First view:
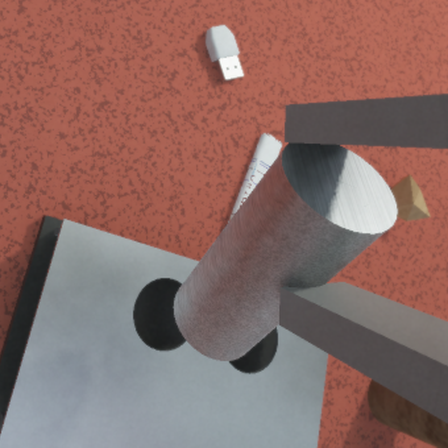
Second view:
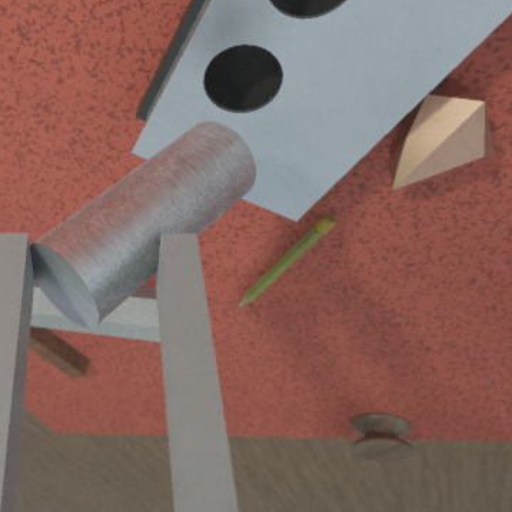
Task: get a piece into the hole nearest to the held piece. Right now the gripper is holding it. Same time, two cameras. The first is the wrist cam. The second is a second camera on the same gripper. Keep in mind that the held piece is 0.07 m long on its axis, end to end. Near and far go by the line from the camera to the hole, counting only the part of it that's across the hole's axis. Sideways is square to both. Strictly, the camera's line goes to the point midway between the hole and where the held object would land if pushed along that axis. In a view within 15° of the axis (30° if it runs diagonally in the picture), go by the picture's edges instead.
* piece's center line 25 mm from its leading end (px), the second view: (168, 200)
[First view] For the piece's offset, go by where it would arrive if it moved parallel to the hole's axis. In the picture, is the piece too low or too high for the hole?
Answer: It's too high in the picture.
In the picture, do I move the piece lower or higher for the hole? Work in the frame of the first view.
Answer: Move it lower in the picture.
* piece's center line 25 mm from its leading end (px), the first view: (249, 278)
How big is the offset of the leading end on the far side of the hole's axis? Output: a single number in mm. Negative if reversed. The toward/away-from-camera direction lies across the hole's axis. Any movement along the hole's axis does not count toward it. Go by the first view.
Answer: -4.1
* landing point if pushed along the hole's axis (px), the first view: (158, 302)
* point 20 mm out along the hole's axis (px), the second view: (239, 113)
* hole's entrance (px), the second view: (242, 80)
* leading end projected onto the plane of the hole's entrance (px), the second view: (227, 85)
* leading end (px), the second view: (218, 161)
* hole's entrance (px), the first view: (165, 313)
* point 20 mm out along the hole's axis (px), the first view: (189, 321)
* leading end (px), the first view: (214, 316)
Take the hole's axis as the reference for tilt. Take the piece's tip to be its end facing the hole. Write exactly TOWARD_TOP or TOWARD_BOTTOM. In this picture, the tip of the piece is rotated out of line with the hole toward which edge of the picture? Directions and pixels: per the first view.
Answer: TOWARD_BOTTOM
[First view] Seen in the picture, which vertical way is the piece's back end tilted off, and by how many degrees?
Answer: Up, 30°
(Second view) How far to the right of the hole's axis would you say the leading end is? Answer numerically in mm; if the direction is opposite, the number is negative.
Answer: -5.0
